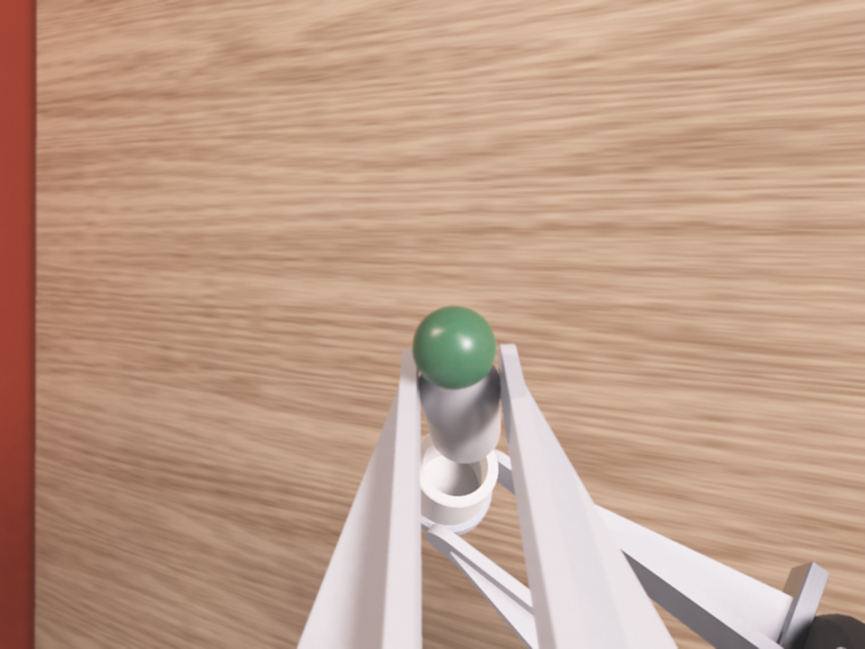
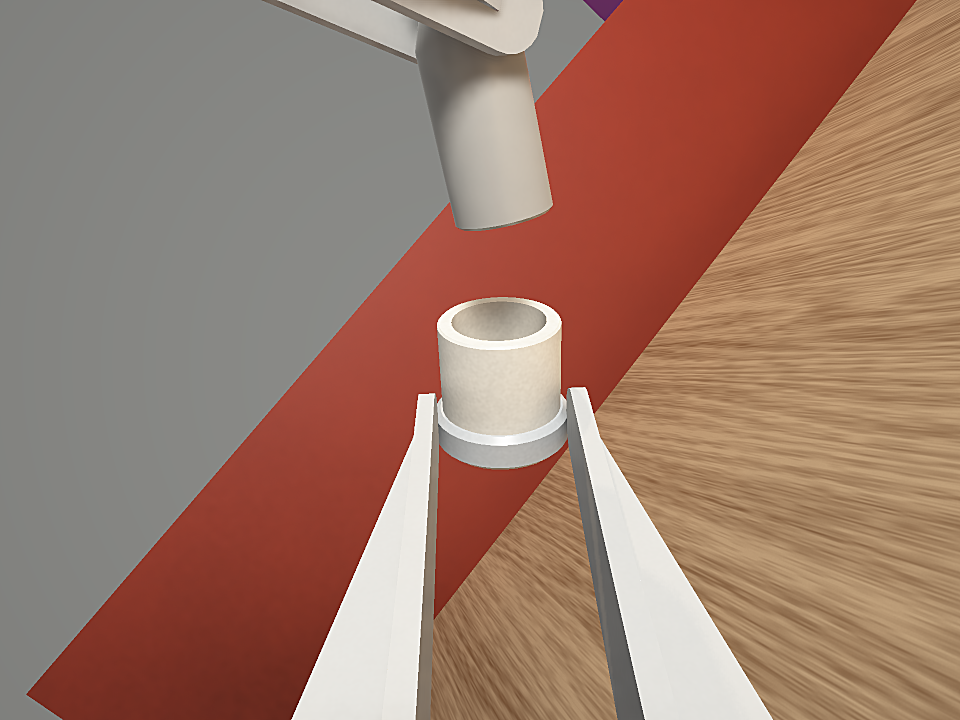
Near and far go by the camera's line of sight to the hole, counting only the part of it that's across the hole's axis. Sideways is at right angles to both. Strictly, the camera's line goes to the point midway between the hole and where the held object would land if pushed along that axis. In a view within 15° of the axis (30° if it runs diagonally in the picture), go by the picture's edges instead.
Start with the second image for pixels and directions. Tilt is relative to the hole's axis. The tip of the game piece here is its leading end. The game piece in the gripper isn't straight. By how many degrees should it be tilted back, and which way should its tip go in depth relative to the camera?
6°, tip away from the camera
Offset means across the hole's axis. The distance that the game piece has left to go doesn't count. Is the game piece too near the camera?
No
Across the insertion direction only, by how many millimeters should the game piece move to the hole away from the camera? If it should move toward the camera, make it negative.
-1 mm
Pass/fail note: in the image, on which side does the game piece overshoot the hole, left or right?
Right
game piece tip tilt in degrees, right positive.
10
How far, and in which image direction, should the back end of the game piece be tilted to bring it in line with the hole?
10° to the right
